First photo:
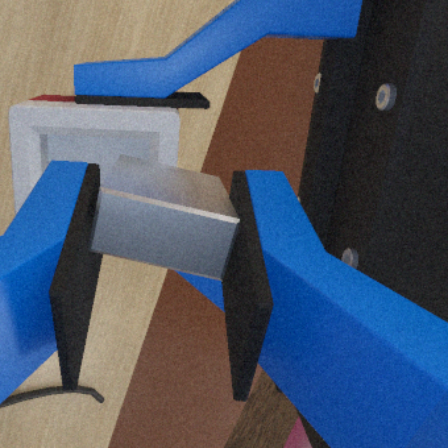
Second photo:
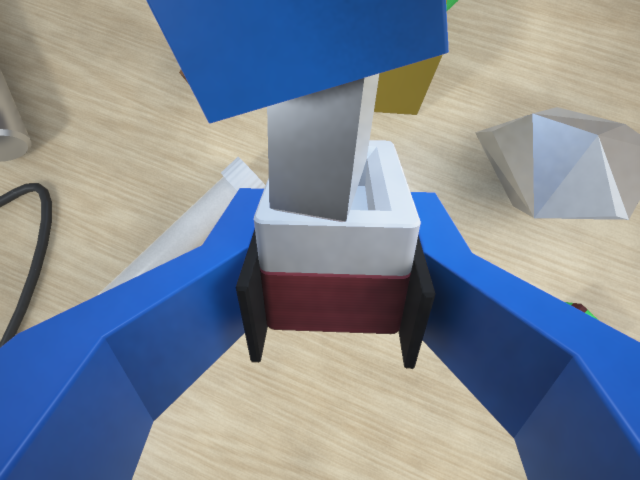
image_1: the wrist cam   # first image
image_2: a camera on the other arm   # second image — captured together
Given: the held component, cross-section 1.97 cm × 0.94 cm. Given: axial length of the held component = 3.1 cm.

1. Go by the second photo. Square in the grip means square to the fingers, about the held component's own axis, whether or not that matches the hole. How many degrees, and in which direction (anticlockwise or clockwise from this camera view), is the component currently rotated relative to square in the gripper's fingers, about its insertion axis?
10°, clockwise
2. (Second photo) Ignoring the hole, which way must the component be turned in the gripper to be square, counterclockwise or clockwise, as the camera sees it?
It must be turned counterclockwise in the gripper.
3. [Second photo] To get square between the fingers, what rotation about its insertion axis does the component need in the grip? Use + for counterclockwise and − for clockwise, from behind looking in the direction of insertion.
10°
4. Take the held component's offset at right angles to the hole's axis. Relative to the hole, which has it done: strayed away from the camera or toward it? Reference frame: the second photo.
toward
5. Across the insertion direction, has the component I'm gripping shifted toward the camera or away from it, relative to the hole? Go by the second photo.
It has shifted toward the camera.
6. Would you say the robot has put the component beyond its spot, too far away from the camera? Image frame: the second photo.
No
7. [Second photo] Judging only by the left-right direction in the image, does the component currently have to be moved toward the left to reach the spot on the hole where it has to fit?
No
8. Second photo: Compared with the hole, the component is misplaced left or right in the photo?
Left
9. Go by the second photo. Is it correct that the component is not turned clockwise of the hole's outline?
No
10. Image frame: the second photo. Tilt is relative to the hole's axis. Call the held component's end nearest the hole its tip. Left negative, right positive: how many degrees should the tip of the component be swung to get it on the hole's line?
3°
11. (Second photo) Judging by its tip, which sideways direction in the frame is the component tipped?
Left
